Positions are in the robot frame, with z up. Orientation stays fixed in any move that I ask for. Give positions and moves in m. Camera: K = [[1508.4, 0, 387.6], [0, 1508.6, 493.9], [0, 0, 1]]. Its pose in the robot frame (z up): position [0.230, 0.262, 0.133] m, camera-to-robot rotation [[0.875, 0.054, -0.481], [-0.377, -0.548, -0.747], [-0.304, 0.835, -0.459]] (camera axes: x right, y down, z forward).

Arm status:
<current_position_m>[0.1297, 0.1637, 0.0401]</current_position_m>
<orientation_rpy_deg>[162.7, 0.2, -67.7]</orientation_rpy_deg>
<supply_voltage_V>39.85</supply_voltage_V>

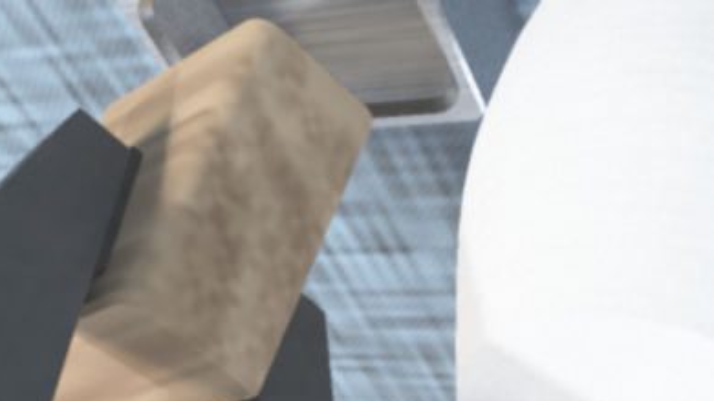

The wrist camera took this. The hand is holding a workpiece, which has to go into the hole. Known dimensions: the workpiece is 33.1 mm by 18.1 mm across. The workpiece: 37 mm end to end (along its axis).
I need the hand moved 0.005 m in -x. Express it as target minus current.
[-0.0050, 0.0000, 0.0000]
